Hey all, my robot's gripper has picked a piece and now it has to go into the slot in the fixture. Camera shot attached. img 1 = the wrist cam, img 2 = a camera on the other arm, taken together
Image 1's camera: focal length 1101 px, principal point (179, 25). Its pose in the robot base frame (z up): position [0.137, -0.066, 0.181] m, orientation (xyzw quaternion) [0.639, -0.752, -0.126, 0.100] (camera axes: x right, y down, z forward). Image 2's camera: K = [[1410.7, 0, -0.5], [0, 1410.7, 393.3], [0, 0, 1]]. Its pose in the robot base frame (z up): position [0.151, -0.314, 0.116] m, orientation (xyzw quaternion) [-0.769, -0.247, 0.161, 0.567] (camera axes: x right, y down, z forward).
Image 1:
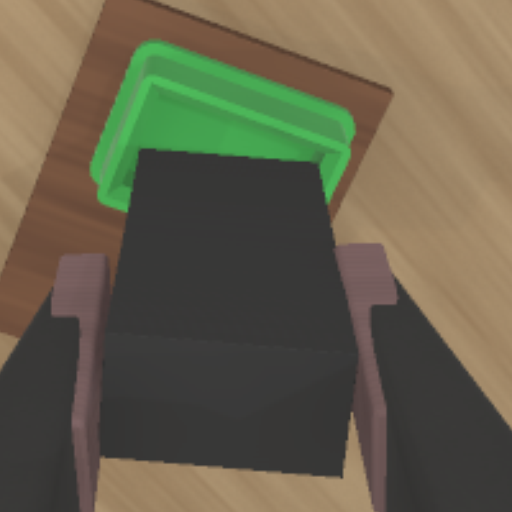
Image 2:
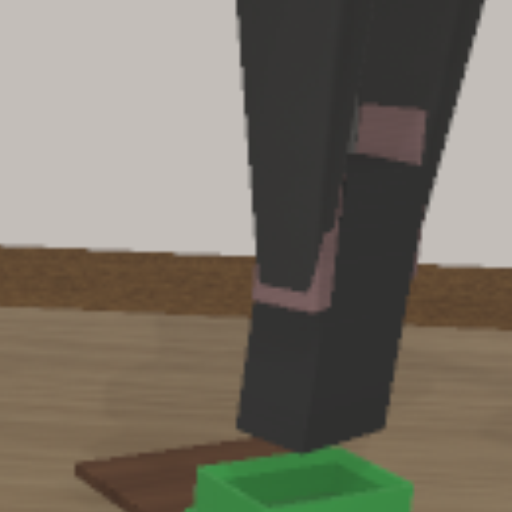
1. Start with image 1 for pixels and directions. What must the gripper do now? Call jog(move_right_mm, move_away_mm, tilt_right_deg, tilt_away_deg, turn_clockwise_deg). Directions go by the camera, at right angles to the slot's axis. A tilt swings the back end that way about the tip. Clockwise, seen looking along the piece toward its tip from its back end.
jog(0.0, 0.2, 1, 3, 17)

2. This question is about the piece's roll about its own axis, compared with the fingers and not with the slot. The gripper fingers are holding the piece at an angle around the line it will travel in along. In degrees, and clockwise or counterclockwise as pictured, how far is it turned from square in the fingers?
7 degrees, clockwise

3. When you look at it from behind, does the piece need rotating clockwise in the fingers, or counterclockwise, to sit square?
counterclockwise

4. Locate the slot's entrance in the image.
(223, 174)

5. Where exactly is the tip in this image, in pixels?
(224, 202)

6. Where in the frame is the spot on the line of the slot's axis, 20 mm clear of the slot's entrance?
(226, 234)

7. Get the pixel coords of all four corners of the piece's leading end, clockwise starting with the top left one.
(139, 147), (318, 162), (307, 255), (133, 240)

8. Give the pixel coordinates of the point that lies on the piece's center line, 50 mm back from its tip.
(225, 390)

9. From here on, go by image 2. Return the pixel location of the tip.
(310, 429)

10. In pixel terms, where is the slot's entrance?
(304, 476)

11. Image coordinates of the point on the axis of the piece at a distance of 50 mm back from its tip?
(351, 179)

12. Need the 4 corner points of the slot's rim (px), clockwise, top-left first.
(217, 471), (336, 453), (392, 482), (270, 502)

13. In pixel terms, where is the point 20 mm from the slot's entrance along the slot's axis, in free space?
(314, 381)

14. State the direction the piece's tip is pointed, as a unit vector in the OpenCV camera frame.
[-0.08, 0.95, 0.32]

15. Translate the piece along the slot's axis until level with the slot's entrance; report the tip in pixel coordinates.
(305, 476)

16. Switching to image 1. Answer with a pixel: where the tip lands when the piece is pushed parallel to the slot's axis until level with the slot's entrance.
(222, 173)
